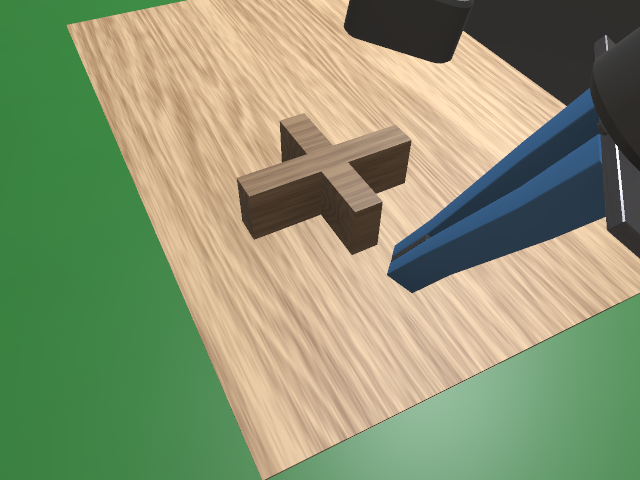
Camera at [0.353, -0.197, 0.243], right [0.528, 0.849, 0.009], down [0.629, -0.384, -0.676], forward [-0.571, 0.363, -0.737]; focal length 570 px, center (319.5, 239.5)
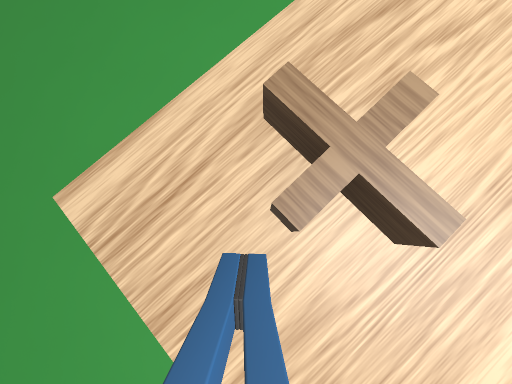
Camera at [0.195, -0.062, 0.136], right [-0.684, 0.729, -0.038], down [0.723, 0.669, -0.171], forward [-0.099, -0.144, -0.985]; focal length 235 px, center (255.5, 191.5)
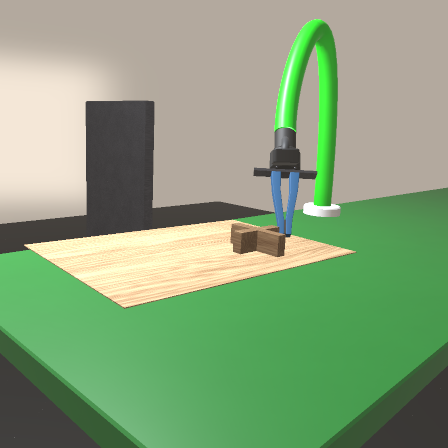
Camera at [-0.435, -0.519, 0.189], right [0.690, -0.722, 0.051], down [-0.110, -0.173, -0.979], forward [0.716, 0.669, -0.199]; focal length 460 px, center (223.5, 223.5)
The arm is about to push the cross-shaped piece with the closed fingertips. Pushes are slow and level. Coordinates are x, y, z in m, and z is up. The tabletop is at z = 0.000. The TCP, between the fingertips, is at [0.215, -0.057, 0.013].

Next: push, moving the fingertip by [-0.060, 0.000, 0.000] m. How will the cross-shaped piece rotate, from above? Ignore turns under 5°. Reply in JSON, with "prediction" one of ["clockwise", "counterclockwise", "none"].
{"prediction": "none"}

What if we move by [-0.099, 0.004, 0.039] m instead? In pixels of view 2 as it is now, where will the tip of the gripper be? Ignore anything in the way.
[422, 91]

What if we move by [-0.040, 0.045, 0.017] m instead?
[384, 277]

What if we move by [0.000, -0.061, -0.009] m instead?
[170, 190]

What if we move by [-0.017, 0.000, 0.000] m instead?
[267, 242]

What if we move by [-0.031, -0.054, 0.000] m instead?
[212, 155]
